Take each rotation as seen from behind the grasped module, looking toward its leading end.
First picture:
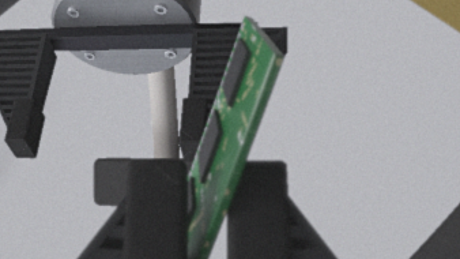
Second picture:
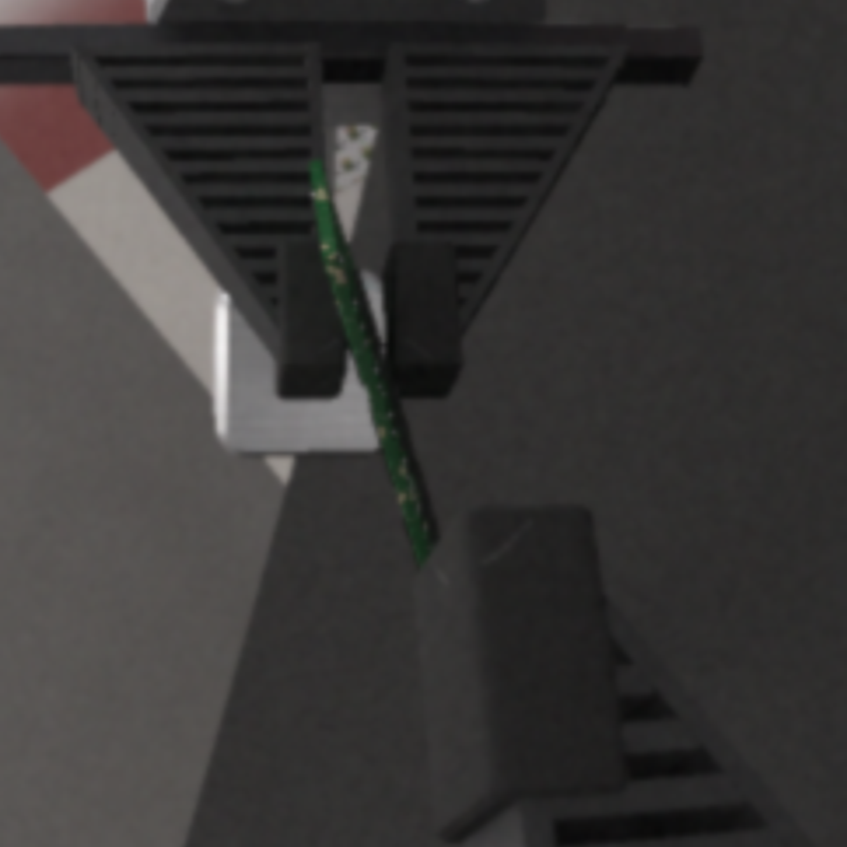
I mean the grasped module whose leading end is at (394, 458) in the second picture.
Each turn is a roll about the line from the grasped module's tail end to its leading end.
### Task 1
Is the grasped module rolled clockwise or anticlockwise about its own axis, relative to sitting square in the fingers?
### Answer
clockwise
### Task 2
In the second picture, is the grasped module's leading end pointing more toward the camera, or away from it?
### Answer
toward
